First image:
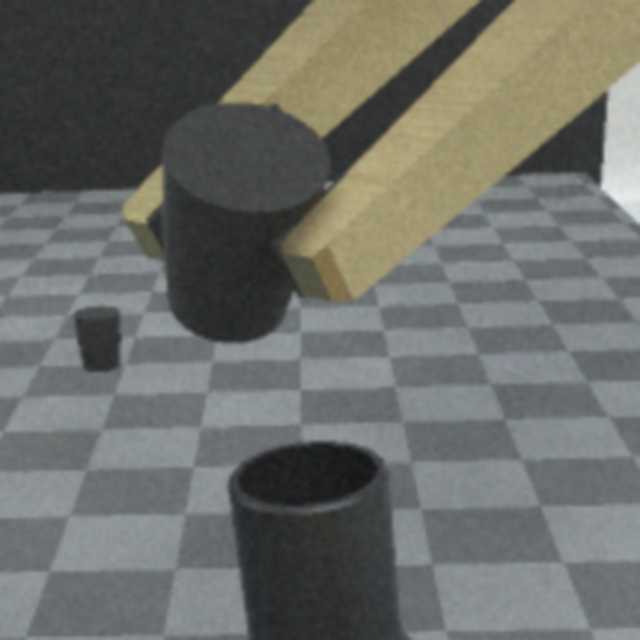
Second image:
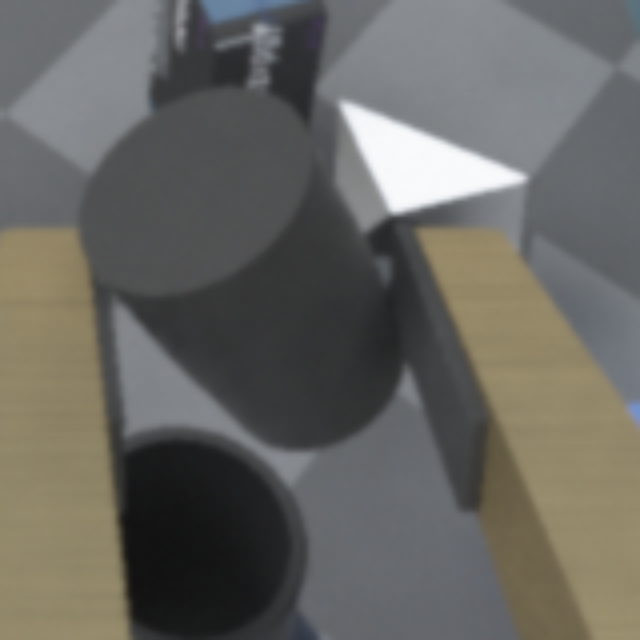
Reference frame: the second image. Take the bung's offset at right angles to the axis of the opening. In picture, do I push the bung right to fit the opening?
No

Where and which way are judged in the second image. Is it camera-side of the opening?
No.

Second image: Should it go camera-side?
Yes.

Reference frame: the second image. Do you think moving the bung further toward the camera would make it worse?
No

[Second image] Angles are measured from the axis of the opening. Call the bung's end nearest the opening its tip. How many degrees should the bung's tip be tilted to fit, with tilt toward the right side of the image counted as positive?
-30°

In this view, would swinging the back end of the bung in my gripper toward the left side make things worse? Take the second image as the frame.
Yes
